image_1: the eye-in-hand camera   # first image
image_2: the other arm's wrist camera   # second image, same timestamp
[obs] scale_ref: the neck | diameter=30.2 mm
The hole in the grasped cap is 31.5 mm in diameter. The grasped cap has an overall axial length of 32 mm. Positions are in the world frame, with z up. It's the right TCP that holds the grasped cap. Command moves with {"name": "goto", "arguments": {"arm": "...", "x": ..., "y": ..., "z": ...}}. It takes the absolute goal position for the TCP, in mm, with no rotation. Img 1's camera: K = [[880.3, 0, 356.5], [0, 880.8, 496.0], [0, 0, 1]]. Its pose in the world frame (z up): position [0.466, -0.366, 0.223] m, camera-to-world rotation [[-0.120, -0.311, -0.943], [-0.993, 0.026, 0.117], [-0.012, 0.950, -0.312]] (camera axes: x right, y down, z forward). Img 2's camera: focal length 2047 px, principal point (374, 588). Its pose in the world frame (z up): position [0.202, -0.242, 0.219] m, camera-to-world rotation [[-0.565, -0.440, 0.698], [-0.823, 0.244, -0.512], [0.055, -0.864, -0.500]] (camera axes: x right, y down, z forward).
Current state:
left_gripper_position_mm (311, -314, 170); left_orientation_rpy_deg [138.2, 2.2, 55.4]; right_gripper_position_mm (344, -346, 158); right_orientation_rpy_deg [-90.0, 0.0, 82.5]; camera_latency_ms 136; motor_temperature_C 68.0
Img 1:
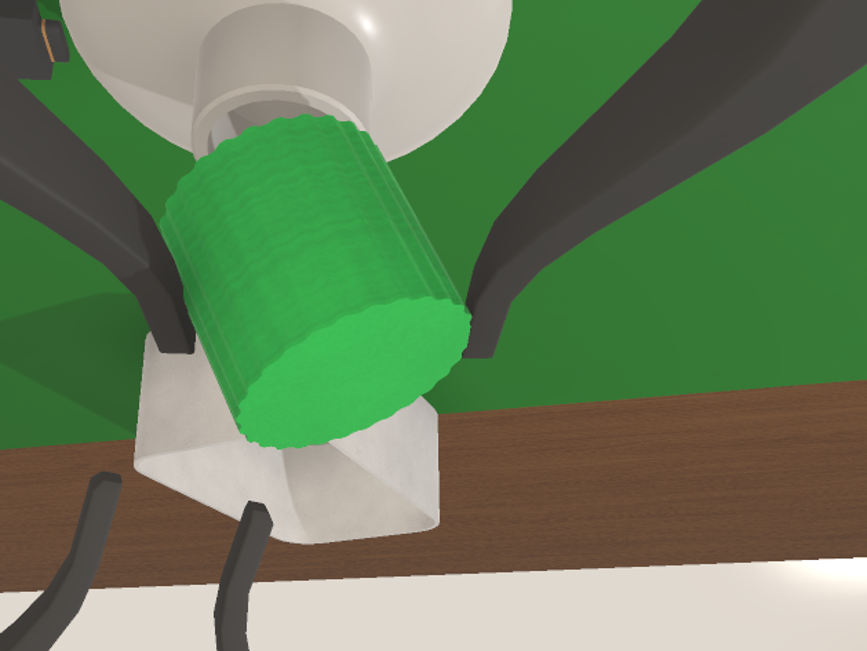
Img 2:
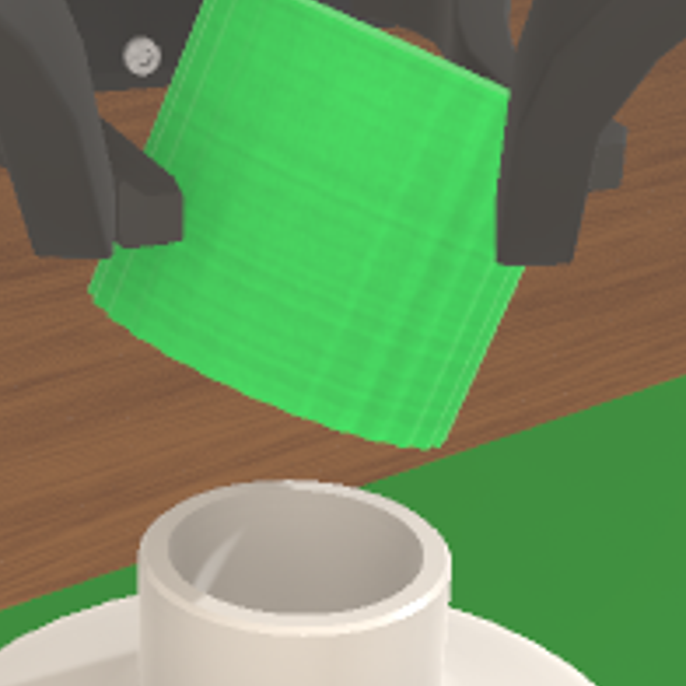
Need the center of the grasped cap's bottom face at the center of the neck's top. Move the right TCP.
{"name": "goto", "arguments": {"arm": "right", "x": 337, "y": -345, "z": 142}}
